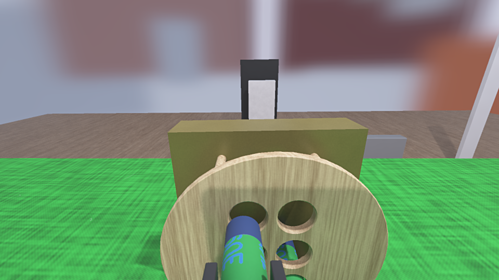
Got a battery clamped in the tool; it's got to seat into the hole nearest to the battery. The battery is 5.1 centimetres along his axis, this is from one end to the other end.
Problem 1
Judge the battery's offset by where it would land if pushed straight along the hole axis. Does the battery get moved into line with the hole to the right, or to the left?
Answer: right

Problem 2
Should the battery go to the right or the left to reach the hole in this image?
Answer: The right

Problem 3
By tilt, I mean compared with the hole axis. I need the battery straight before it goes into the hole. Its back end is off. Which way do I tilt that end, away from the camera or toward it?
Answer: Away from the camera.

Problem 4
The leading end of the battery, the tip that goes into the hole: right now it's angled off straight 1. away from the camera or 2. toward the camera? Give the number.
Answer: 1

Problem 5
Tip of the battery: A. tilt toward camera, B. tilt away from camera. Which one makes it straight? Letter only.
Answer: A

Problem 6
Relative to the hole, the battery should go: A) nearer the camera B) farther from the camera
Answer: A

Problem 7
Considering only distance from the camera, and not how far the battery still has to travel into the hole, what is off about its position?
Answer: It is too far from the camera

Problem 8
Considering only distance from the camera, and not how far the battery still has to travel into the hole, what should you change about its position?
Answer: Move it closer to the camera
